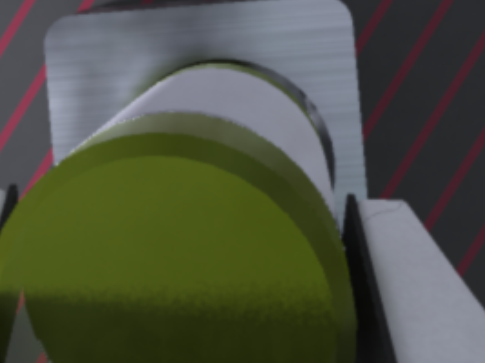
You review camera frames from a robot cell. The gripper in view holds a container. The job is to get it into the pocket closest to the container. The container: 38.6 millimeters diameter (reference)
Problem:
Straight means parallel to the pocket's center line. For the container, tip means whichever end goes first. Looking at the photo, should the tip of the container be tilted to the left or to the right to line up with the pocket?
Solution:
To the left.
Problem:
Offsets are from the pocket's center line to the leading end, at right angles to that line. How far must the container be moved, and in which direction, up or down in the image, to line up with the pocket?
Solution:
1 mm down
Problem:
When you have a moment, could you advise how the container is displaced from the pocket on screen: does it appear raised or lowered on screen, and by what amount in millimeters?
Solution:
Raised, 1 mm
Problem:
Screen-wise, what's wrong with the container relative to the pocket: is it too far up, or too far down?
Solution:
It's too far up on the screen.
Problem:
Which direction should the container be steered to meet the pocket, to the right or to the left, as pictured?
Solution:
It should be steered to the right.
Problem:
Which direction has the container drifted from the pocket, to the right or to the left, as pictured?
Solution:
It has drifted to the left.
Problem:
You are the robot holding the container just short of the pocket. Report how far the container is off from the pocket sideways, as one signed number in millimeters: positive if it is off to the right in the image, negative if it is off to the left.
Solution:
-1 mm
